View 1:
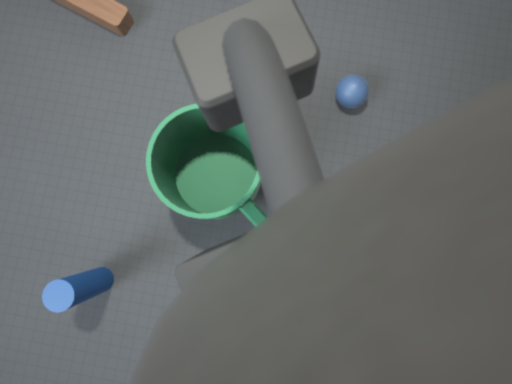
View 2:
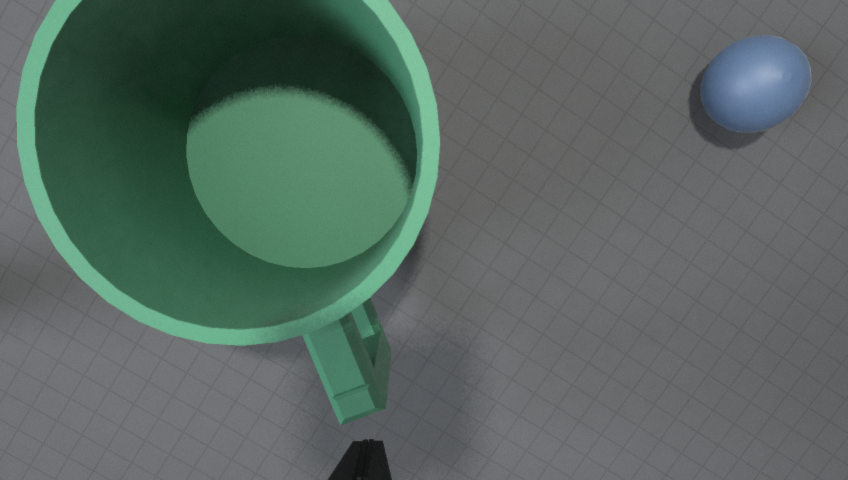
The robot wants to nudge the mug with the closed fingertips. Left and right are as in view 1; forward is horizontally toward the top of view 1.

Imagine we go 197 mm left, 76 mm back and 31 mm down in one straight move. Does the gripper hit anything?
No.
